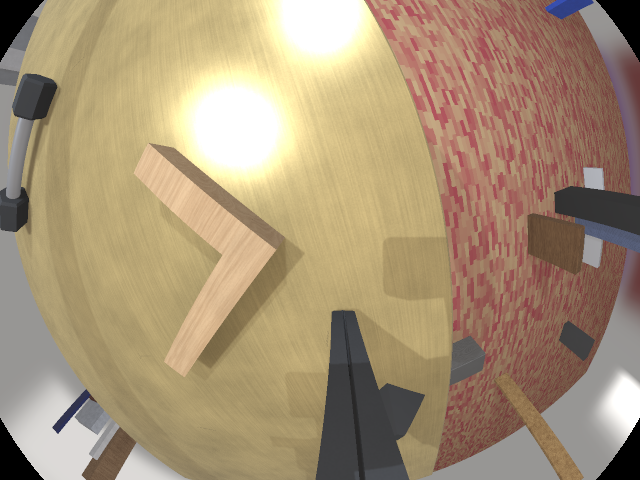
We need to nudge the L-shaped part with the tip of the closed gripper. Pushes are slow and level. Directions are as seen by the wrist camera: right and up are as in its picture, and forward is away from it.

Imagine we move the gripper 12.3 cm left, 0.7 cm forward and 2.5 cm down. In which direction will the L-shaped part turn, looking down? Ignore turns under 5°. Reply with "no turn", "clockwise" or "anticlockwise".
clockwise

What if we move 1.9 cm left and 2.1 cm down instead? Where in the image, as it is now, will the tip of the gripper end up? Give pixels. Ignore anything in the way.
(307, 347)
